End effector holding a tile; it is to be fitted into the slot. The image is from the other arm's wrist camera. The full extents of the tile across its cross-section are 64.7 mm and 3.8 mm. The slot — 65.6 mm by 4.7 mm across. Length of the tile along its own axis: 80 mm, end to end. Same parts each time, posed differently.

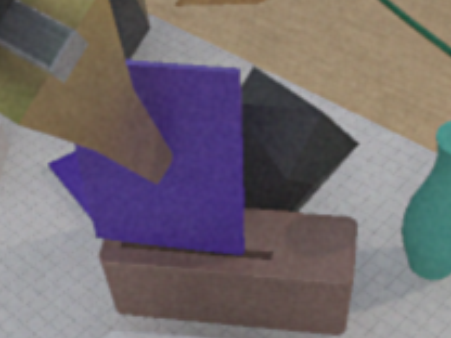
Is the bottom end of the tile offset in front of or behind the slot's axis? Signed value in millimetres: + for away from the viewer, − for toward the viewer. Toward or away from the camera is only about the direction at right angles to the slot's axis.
4

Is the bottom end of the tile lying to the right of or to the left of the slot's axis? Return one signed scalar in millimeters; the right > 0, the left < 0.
-11
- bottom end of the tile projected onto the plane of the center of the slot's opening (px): (169, 246)
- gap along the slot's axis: 1 mm

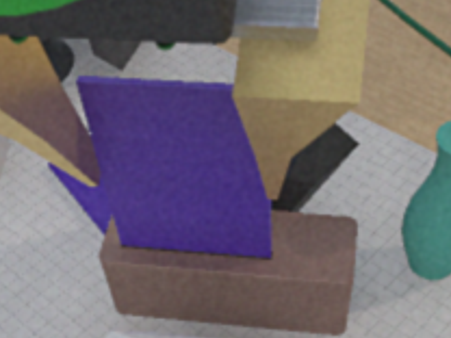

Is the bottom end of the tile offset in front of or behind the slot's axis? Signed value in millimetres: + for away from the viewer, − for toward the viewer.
0

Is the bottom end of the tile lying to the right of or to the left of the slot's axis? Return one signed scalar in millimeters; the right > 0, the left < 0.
0
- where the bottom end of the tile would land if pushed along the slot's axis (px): (195, 249)
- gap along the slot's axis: 1 mm

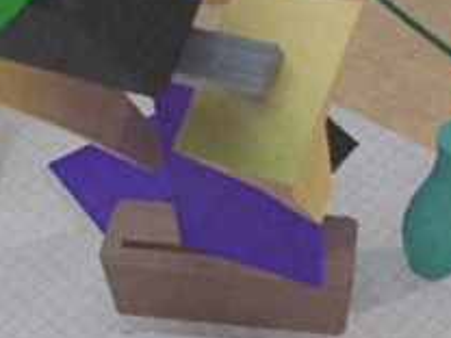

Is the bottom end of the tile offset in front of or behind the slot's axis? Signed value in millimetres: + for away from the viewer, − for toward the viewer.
-16

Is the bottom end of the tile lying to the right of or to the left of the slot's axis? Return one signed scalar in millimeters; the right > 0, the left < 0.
22
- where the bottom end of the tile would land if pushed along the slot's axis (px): (250, 272)
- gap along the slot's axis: 6 mm

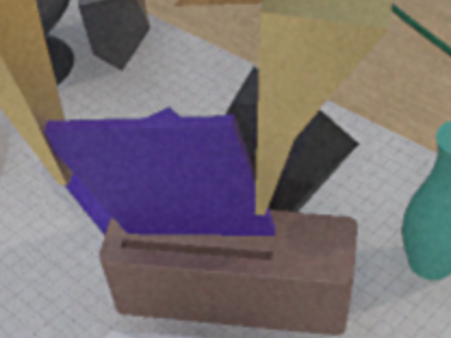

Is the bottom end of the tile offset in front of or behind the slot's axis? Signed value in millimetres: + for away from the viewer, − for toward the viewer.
4

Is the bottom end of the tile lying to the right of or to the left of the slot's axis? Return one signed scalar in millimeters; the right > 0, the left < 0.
3
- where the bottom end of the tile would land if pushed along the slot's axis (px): (201, 242)
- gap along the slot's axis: 7 mm
